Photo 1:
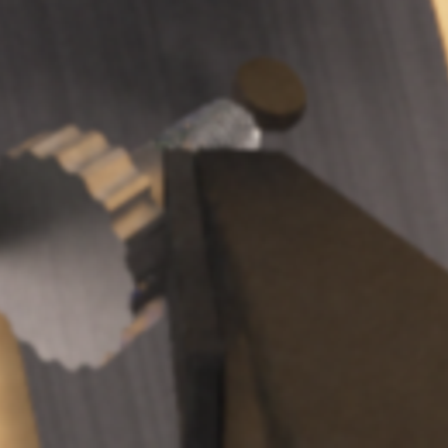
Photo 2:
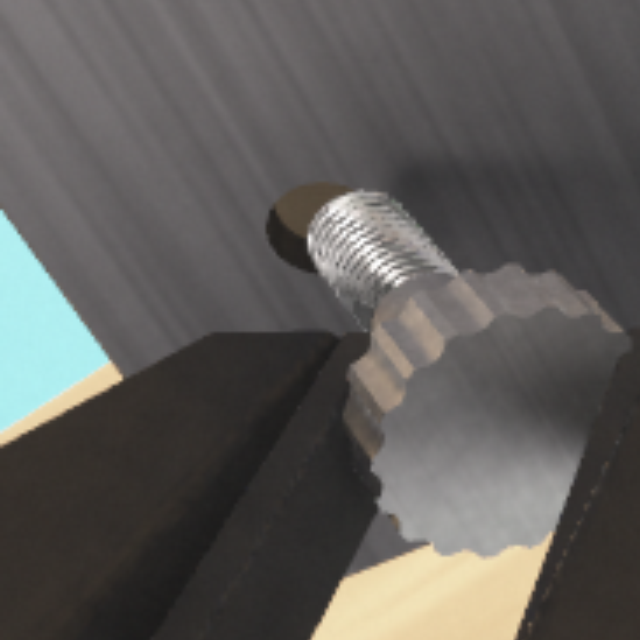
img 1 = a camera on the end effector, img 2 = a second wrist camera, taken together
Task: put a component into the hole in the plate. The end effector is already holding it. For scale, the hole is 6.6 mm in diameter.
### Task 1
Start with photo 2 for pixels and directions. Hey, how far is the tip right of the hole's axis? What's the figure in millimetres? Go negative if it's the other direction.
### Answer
2

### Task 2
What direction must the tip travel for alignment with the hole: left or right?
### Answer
Left

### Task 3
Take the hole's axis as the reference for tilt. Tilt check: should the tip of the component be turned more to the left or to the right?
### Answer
right

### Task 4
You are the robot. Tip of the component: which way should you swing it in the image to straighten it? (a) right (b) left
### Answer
a

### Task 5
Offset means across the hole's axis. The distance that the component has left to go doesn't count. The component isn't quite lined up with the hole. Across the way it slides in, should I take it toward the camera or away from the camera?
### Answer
away

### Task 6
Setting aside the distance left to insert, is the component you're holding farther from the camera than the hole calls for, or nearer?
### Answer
Nearer
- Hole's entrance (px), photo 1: (268, 95)
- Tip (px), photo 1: (230, 135)
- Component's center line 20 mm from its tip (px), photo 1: (91, 229)
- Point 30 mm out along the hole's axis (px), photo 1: (208, 285)
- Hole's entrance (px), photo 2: (324, 229)
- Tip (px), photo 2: (356, 233)
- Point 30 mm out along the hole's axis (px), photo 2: (275, 532)
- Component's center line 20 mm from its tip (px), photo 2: (482, 388)
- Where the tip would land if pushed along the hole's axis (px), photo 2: (361, 196)
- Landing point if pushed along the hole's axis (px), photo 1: (239, 111)
